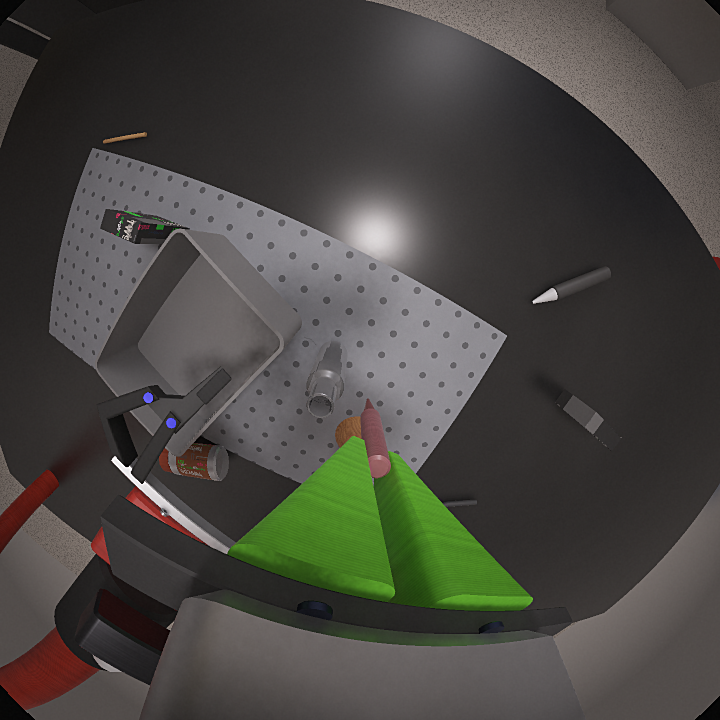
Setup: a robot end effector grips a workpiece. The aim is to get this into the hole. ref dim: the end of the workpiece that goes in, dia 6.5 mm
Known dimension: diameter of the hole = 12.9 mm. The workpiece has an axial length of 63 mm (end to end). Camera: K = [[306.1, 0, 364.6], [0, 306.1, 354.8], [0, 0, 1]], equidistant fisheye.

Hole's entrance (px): (320, 406)
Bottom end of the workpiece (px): (367, 399)
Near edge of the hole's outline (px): (321, 395)
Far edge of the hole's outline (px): (319, 416)
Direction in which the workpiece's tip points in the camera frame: [-0.03, -0.19, 0.98]
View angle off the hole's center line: 27.8°
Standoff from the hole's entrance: 19 mm
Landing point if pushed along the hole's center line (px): (366, 384)
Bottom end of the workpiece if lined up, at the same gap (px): (316, 423)
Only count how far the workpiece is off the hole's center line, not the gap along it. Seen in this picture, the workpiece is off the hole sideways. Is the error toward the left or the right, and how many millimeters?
Toward the right, 24 mm
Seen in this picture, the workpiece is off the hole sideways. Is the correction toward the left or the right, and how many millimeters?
Toward the left, 24 mm
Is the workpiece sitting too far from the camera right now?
No
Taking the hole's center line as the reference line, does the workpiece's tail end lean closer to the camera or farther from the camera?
Closer
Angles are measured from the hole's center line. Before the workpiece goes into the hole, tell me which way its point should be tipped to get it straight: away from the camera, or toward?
Toward
